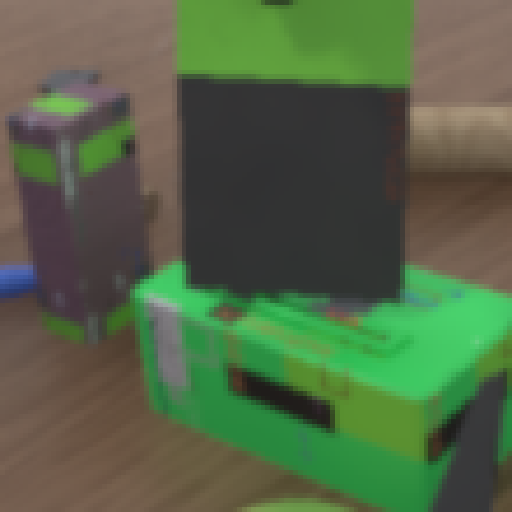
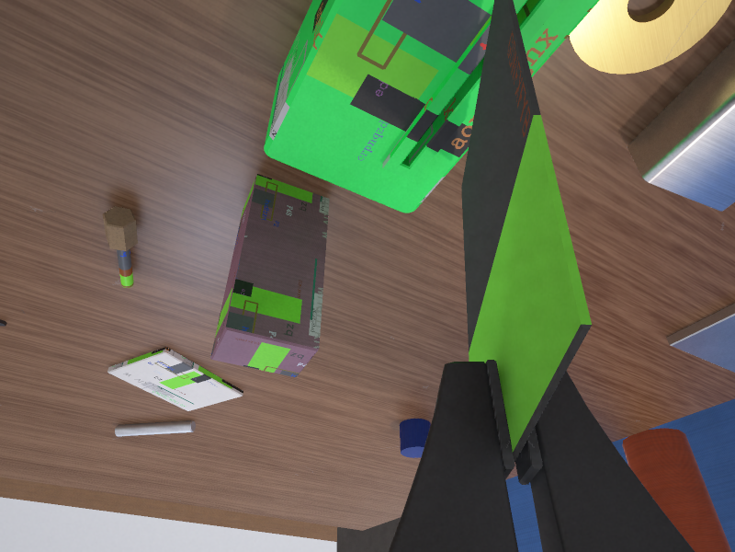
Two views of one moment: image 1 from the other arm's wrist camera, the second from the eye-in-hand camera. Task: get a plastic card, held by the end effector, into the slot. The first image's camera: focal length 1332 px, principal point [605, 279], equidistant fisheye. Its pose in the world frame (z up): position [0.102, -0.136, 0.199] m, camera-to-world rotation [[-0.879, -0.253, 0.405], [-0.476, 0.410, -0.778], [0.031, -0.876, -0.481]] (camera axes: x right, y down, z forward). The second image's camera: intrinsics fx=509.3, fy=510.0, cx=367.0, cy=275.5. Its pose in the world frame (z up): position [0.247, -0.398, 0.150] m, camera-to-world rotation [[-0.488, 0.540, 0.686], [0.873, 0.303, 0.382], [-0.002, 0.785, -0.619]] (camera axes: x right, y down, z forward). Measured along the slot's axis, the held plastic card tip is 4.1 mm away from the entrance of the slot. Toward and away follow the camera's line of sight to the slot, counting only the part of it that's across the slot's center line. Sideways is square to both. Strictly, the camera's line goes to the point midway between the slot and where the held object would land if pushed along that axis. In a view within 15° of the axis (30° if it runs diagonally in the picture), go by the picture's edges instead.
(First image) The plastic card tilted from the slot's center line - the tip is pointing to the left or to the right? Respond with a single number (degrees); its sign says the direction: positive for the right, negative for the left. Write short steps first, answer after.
Tip at [292, 295]
50 mm back along its center line: [292, 94]
If it were straight, that would be at [275, 100]
The difference has a component of 16.9 px to the right
At about 4.42 px/mm, that's 16.9 / 4.42 = 3.8 mm
Its back end leans asin(3.8 / 50) = 4° that way, so its tip points to the left
Answer: -4

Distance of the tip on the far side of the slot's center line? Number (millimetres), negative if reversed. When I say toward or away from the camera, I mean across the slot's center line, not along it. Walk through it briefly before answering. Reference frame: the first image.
The first image: tip at [292, 295], slot at [295, 306]
The second image: tip at [479, 95], slot at [468, 85]
Let g be the gap along the axis, d the offset away from the first image's camera, and s the offset to the right in the first image
s ≈ -0.5 mm
In the first image it looks 2.5 mm out along the axis: 0.87 g + 0.49 d = 2.5
In the second image it looks 2.0 mm across the axis (right is positive): -0.99 d + 0.1 s = 2.0
Solving: g = 4.0 mm, d = -2.1 mm
Answer: -2.1

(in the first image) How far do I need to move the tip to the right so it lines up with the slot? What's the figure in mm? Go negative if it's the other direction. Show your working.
Tip at [292, 295], slot at [295, 306]
Gap along the axis ≈ 4.1 mm
Pushed straight in, it lands at [293, 310]
Its miss has a component of 2.2 px to the left
Scale that way ≈ 4.1 px/mm
Offset = 2.2 / 4.1 = 0.5 mm
Answer: +0.5

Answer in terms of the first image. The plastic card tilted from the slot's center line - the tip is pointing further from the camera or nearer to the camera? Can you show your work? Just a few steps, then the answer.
If it were straight, the plastic card would be seen about 61° from end-on
It's seen about 65° from end-on
Its back end leans 65 - 61 = 4° further from the camera, so its tip points nearer to the camera
Answer: nearer

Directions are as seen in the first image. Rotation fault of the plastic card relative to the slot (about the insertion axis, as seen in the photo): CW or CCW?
CCW

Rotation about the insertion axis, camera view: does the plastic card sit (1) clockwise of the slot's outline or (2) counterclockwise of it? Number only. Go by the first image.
2
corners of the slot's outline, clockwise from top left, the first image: [209, 279], [216, 275], [389, 335], [383, 340]
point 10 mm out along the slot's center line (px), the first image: [291, 269]
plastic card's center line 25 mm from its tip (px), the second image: [485, 159]
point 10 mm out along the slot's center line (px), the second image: [473, 110]
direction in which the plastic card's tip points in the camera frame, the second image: [0.09, -0.75, 0.66]
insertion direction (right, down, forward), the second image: [0.00, -0.79, 0.62]
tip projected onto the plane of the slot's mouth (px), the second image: [477, 86]

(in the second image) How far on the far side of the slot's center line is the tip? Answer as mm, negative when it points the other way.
+0.8
